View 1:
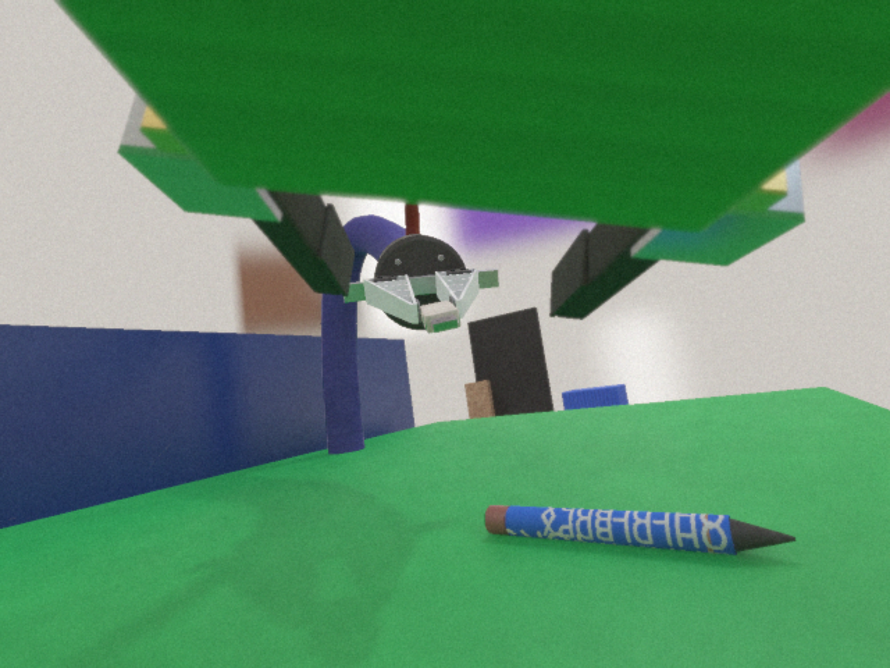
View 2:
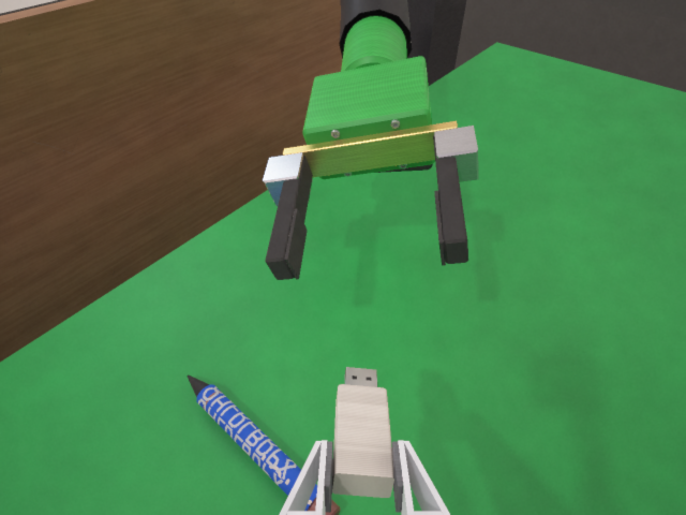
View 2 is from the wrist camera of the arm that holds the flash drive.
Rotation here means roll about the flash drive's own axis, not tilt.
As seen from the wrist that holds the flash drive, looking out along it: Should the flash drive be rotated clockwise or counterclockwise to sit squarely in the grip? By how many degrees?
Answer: counterclockwise, 7°
